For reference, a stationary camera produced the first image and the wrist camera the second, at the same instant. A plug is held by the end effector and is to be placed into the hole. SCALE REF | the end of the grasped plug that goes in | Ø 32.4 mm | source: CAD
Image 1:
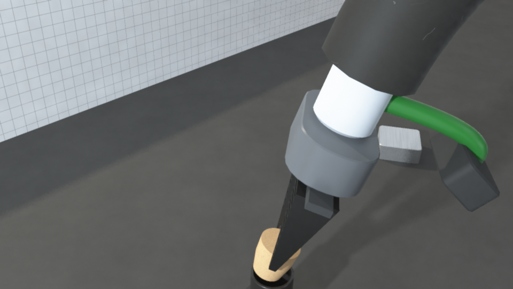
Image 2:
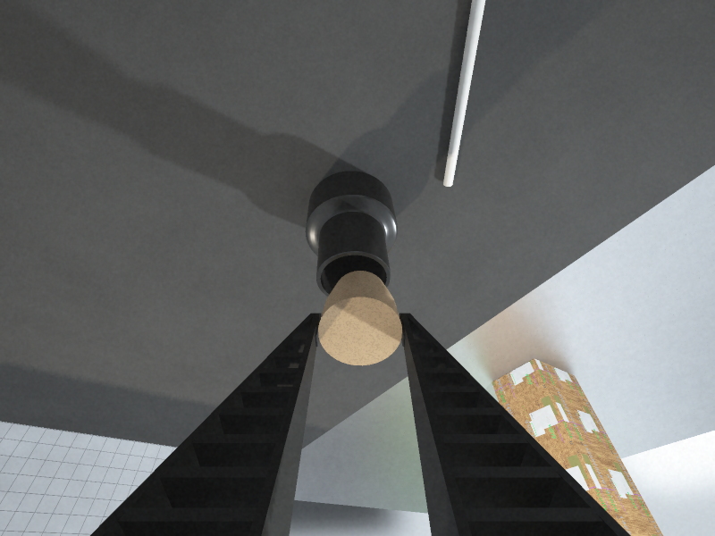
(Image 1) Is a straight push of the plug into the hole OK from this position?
No. Tilt the plug's back end 18° to the left, pivoting on its leading end. Move the plug 4.2 mm to the right and 2.6 mm further from the camera. Then guide it straight in.
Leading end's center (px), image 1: (267, 269)
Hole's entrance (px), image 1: (272, 272)
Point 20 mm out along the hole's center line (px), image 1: (273, 255)
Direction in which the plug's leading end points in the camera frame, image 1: [-0.34, 0.80, 0.50]
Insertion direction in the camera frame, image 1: [-0.03, 0.85, 0.53]
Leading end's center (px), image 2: (360, 293)
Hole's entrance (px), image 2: (353, 279)
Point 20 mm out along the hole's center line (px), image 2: (355, 311)
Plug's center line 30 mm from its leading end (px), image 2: (360, 330)
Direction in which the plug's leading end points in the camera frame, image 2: [0.00, -0.43, 0.90]
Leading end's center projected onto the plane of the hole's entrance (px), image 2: (359, 285)
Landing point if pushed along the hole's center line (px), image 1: (267, 274)
